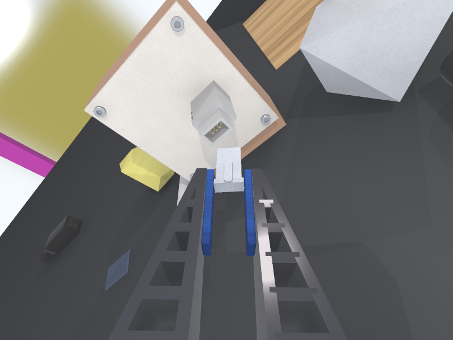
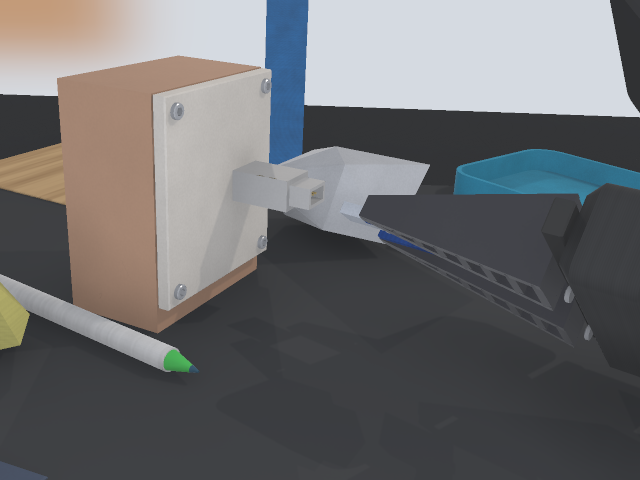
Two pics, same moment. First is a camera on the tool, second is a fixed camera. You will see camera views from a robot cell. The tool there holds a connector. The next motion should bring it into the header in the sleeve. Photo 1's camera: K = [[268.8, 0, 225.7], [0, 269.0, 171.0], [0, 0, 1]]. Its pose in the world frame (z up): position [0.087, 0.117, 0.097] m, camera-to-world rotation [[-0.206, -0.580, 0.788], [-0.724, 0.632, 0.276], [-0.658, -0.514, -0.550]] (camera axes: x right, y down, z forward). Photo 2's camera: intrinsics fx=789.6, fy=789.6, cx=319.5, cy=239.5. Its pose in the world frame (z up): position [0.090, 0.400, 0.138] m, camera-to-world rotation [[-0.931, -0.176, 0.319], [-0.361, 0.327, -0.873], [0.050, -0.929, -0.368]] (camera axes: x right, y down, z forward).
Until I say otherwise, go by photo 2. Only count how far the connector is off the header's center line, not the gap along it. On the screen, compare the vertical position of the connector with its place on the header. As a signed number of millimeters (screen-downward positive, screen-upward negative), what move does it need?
-3.3 mm
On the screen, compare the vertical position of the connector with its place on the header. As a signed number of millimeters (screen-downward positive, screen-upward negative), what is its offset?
+3.3 mm
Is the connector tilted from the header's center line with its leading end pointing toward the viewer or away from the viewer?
Away
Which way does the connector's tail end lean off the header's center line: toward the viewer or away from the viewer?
Toward
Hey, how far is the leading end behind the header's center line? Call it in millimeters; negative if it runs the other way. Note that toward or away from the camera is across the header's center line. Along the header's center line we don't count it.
+2.7
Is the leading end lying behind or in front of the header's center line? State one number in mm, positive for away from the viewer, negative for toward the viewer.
+2.7
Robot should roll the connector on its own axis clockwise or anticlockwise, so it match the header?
anticlockwise
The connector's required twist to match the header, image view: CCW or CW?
CCW
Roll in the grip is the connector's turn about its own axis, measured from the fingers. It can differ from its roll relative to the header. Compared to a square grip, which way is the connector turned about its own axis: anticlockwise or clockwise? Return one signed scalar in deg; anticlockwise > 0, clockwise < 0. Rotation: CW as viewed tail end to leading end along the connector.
+5.2
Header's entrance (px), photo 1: (216, 132)
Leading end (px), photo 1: (229, 151)
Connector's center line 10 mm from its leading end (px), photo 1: (229, 170)
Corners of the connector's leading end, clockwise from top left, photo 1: (217, 148), (240, 146), (241, 155), (218, 156)
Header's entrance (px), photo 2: (317, 195)
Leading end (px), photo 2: (346, 210)
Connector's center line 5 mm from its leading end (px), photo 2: (357, 214)
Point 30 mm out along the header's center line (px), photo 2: (392, 211)
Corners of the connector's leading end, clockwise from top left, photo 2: (343, 200), (354, 209), (349, 220), (338, 212)
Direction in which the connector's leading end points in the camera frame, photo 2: [-0.79, -0.25, 0.56]
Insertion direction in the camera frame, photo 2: [-0.89, -0.21, 0.40]
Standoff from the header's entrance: 11.7 mm
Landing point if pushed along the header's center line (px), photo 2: (318, 204)
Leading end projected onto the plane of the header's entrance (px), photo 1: (225, 135)
